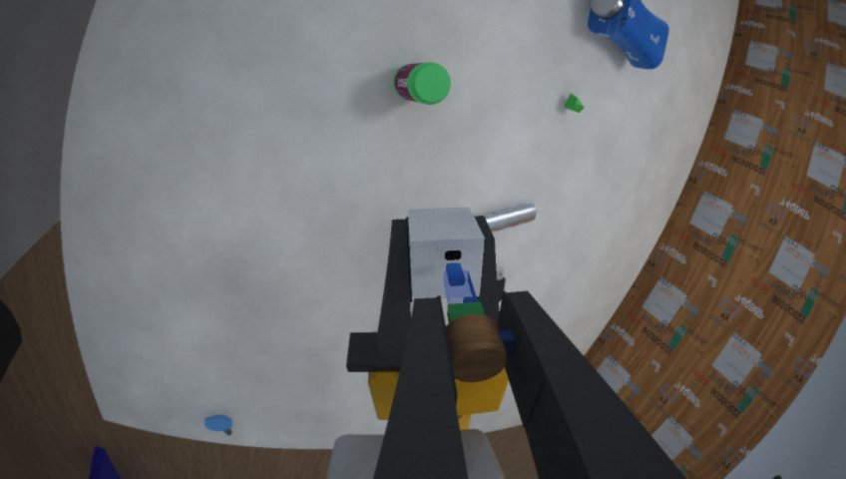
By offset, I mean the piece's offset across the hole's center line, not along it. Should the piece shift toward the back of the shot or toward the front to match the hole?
Toward the front

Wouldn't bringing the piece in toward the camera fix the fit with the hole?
Yes

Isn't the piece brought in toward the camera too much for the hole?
No

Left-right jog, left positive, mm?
-0.9 mm

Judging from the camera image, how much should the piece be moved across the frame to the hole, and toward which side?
0.9 mm toward the right

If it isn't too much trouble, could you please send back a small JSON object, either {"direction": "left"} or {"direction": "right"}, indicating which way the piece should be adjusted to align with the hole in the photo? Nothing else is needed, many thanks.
{"direction": "right"}
